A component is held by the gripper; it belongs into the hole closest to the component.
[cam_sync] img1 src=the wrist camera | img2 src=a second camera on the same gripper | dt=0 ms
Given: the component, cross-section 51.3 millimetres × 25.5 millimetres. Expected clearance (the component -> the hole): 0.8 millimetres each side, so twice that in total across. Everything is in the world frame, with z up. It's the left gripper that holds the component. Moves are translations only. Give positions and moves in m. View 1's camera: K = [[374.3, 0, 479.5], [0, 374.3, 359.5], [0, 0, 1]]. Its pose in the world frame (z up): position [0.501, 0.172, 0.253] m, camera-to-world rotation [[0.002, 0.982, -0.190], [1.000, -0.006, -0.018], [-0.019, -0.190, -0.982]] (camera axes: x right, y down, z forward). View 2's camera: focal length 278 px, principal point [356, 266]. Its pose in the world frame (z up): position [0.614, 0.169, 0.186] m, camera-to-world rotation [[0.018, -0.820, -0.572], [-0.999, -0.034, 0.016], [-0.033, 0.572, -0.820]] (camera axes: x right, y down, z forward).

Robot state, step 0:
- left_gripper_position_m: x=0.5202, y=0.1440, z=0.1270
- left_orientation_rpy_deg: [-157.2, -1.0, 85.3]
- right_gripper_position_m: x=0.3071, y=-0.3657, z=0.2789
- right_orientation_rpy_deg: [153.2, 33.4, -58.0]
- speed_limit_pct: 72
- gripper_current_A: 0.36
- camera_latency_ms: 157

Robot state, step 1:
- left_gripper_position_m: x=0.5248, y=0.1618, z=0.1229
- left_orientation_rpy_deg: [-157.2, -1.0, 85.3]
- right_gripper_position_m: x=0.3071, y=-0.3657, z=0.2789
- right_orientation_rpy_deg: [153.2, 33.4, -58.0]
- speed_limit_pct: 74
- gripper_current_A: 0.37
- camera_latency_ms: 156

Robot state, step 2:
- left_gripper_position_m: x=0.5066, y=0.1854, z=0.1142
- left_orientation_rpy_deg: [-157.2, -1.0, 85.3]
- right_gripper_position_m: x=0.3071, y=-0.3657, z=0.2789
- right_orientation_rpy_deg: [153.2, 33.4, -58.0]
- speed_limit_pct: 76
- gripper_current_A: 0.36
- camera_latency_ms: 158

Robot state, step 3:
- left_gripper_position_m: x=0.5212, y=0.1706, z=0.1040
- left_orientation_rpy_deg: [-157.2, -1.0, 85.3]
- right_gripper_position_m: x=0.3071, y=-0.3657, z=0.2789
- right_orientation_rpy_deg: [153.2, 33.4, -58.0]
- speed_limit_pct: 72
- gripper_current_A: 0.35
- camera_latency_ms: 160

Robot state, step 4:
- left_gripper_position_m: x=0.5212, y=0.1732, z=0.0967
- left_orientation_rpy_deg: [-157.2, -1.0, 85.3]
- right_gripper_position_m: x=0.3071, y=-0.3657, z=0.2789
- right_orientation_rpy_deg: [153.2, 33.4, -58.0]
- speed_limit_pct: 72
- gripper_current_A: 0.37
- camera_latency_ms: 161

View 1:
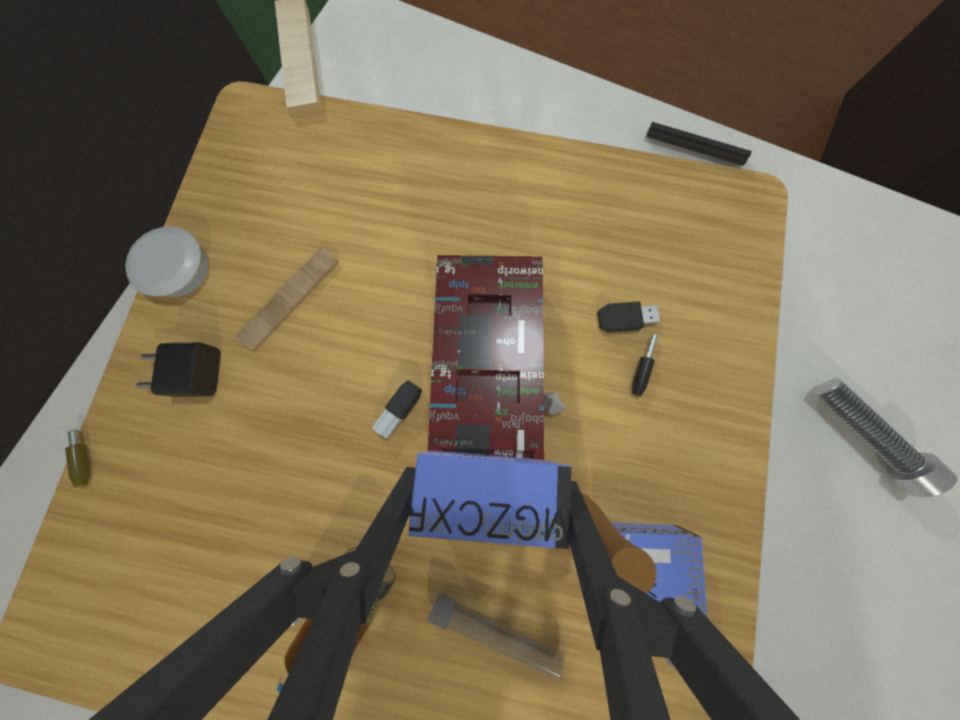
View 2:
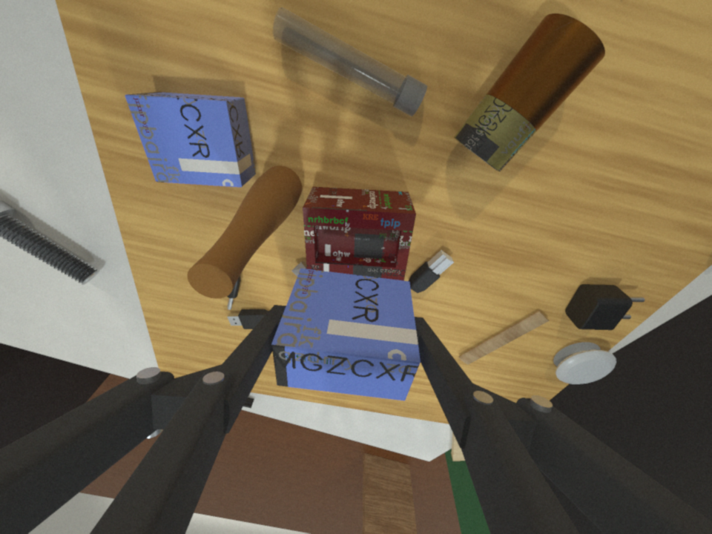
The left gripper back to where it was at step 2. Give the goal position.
x=0.5066, y=0.1854, z=0.1142
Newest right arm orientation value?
[153.2, 33.4, -58.0]
